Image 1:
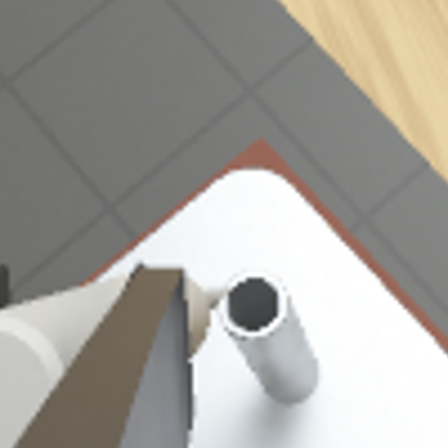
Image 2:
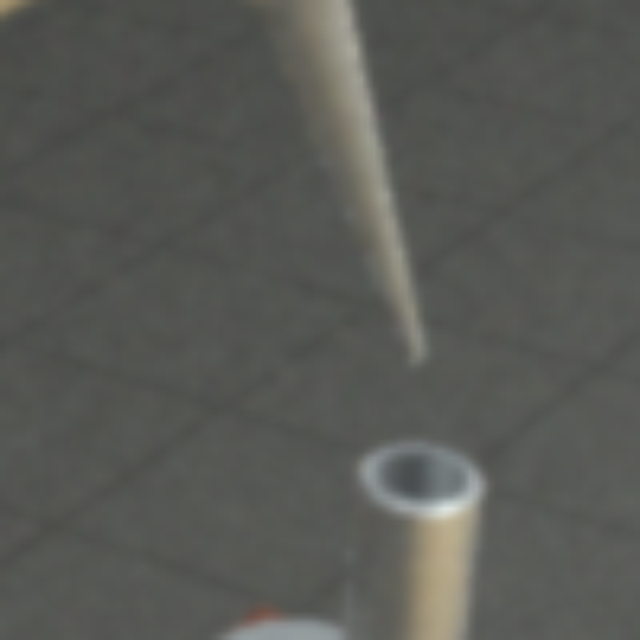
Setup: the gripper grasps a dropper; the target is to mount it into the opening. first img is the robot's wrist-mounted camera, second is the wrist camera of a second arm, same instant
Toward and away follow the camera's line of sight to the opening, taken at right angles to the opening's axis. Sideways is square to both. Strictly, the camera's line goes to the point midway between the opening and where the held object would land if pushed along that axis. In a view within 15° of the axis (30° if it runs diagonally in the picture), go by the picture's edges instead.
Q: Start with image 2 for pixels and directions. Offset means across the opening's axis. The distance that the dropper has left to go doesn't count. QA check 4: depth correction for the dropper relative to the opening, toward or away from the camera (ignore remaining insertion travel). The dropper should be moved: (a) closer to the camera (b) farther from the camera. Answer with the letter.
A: a
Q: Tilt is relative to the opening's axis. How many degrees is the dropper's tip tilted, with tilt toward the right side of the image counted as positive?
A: 20°
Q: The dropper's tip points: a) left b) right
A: b
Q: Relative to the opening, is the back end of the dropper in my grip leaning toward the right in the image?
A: No
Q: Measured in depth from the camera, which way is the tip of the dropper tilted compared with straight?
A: Away from the camera
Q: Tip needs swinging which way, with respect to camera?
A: Toward the camera.
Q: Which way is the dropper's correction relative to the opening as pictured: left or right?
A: Right
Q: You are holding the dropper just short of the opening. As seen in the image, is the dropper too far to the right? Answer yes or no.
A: No
